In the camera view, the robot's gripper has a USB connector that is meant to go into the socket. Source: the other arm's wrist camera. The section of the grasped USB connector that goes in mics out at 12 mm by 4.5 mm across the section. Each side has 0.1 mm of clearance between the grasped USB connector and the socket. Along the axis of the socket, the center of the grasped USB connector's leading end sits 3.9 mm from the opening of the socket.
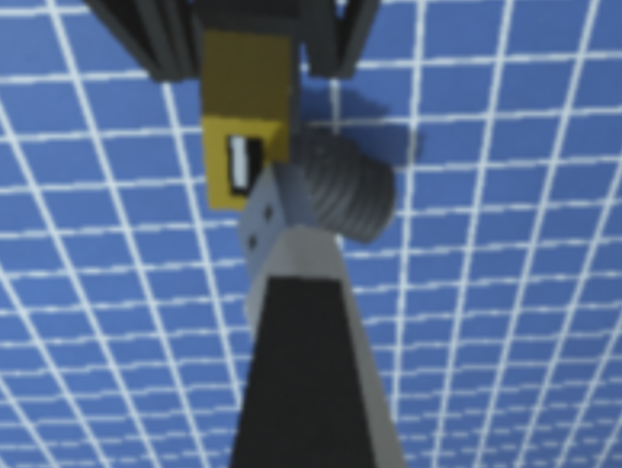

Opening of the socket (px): (246, 168)
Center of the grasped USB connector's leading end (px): (266, 195)
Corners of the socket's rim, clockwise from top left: (225, 134), (264, 137), (265, 199), (229, 197)
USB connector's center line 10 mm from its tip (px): (284, 257)
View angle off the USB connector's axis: 48°
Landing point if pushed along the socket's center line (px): (267, 170)
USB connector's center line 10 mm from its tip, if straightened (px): (265, 263)

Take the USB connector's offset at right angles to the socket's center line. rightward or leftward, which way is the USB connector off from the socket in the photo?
rightward

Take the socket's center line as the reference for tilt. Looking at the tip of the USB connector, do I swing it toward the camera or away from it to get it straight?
Toward

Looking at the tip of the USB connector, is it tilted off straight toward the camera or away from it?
Away

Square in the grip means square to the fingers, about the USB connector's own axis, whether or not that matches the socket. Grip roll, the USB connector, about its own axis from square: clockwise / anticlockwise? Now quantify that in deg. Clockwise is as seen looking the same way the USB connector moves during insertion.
Clockwise, 24°

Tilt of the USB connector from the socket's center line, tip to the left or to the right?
Left

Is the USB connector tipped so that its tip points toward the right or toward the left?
Its tip points toward the left.

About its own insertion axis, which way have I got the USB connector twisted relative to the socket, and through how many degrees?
Clockwise, through 23 degrees.

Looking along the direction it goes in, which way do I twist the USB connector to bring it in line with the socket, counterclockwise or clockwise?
Twist it 23° counterclockwise.

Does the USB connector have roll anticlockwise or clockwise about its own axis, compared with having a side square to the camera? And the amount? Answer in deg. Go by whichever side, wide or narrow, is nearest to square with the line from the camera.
Clockwise, 33°
